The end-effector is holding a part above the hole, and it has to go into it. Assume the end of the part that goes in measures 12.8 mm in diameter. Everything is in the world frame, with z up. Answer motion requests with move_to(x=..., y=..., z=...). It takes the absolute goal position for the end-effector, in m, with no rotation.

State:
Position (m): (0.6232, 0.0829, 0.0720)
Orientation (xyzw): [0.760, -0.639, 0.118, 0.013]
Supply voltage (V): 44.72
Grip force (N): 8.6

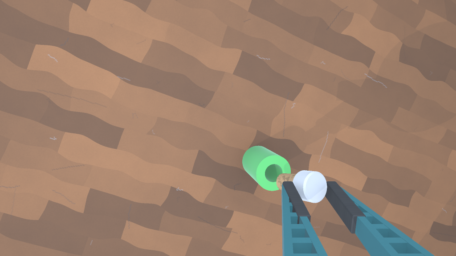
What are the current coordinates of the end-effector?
(0.6232, 0.0829, 0.0720)
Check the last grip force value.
8.6 N
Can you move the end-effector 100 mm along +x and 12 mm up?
move_to(x=0.7232, y=0.0829, z=0.0840)
